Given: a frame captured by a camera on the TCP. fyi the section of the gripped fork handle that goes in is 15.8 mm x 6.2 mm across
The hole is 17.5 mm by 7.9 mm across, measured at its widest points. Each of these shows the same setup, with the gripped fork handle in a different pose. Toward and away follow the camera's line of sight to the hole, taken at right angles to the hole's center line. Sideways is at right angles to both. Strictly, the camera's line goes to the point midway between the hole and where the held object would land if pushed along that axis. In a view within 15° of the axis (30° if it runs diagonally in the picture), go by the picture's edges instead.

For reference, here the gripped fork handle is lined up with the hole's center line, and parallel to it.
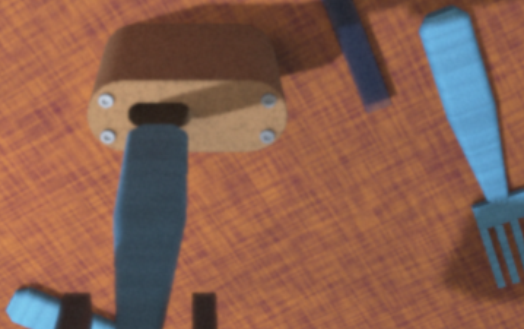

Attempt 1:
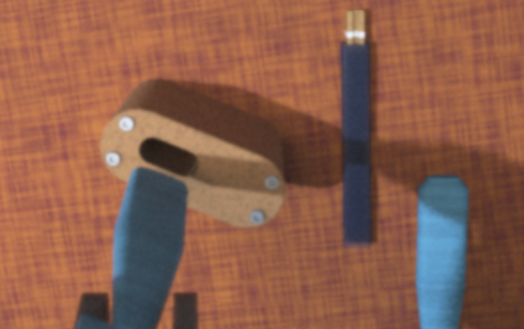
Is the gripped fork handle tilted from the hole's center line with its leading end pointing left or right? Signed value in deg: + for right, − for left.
-4
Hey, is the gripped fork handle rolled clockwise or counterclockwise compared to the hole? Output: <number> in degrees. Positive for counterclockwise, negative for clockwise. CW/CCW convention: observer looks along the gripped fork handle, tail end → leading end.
0
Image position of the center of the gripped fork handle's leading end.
(160, 179)

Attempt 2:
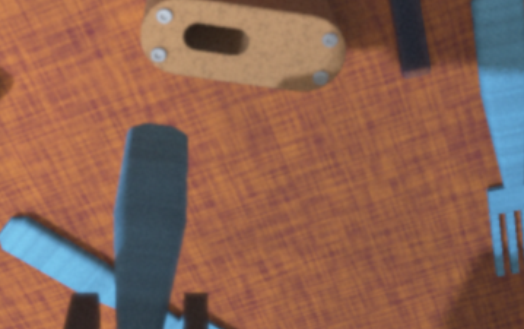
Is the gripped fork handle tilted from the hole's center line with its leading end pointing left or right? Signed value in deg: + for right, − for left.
0
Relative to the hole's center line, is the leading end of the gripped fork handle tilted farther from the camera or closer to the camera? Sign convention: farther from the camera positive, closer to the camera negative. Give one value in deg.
0
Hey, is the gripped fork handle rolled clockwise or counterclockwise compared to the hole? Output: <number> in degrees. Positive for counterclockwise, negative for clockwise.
1
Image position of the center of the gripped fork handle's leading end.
(158, 130)
